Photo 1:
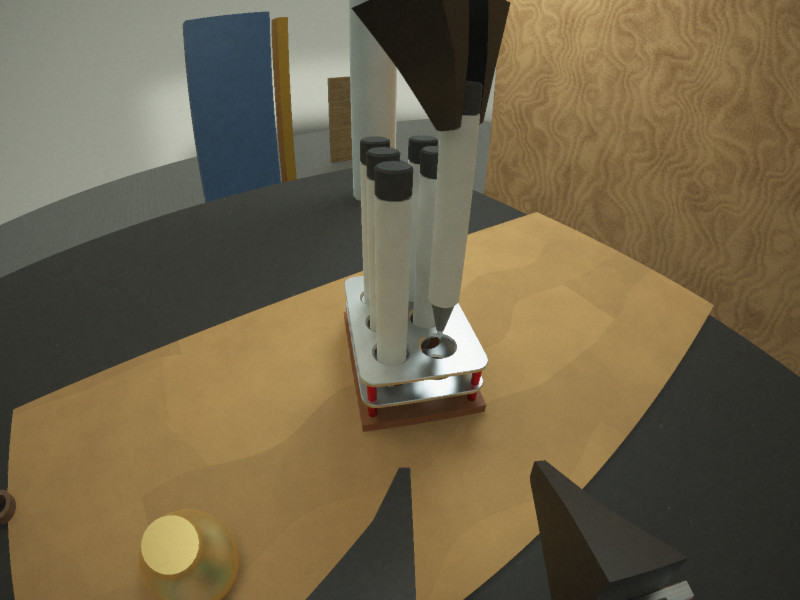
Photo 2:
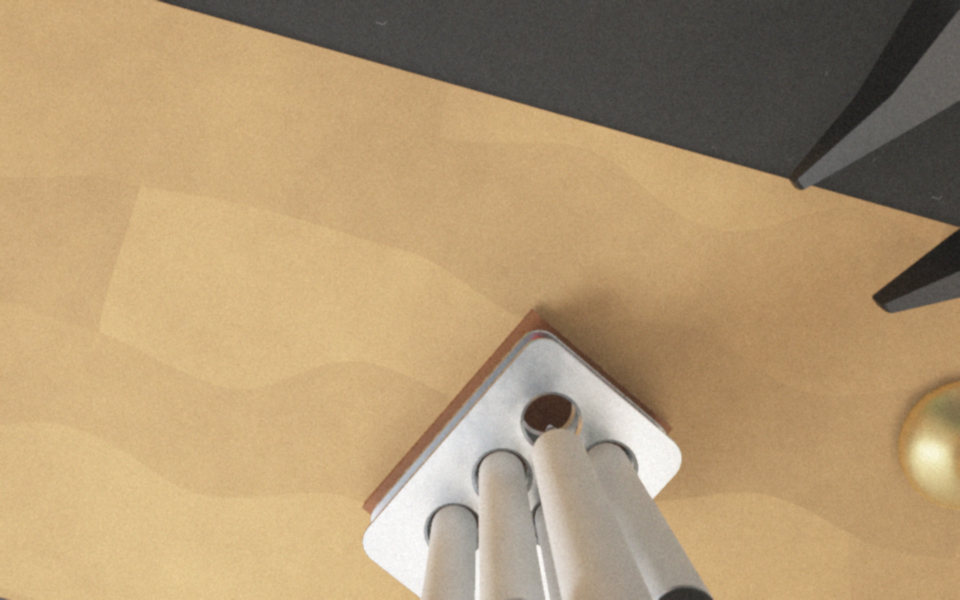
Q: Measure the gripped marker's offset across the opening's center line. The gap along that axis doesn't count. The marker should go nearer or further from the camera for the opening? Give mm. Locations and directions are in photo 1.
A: Nearer, 1.0 mm.
